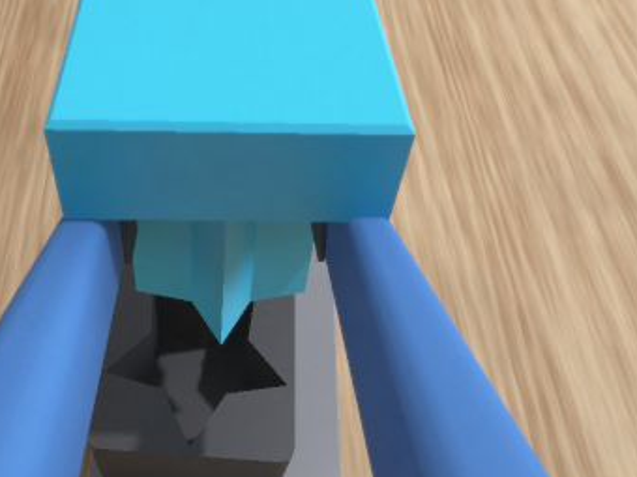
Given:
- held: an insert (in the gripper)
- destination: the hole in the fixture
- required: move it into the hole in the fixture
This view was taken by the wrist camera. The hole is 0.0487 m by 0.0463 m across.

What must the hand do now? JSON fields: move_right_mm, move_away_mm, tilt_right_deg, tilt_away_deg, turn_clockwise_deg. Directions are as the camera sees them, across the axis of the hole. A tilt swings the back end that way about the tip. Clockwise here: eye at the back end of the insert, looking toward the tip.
{"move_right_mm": -4.7, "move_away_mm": -6.3, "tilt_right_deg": 1, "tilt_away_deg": -7, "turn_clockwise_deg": 4}
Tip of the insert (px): [220, 269]
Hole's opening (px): [198, 350]
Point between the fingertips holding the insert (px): [224, 160]
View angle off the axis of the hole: 23.3°
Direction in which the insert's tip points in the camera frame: [-0.03, 0.69, 0.72]
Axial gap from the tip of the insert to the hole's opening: 33 mm
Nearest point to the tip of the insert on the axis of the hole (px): [199, 292]
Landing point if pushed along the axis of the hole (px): [216, 330]
